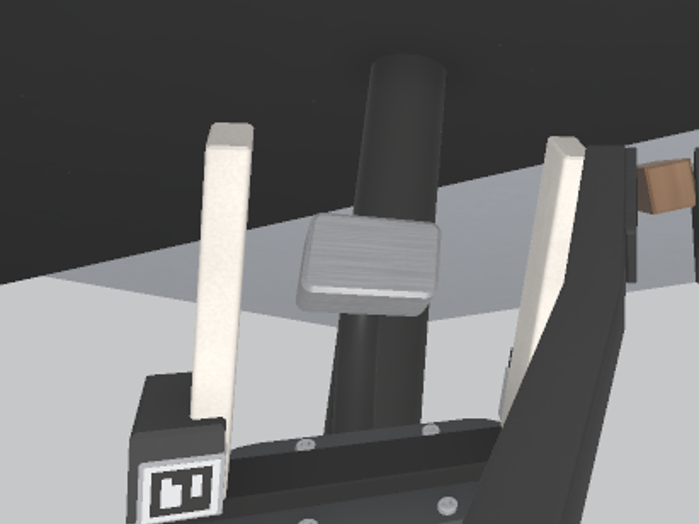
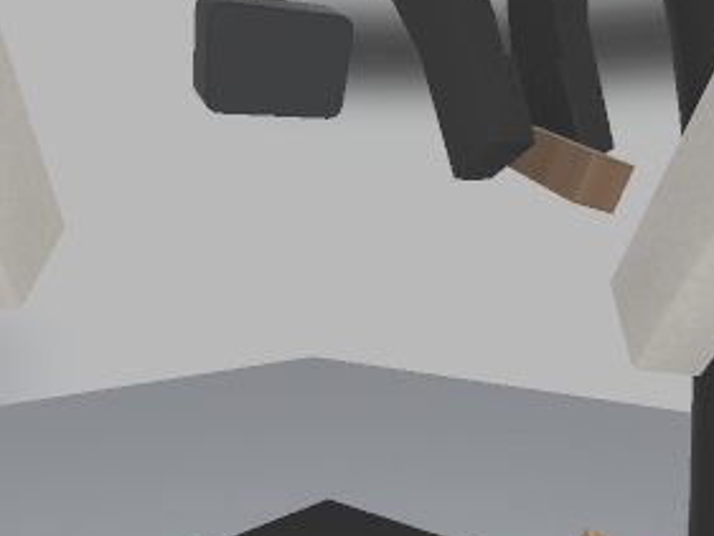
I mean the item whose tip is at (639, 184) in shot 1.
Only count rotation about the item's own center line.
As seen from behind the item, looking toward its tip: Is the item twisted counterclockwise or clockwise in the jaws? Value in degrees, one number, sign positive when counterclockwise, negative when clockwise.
11

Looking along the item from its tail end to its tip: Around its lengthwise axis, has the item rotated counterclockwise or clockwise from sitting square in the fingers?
counterclockwise

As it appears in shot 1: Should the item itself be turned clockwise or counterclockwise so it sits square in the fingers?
clockwise

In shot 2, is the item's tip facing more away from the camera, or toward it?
toward

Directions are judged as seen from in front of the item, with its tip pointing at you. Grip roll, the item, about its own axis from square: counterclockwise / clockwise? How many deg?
11 degrees clockwise
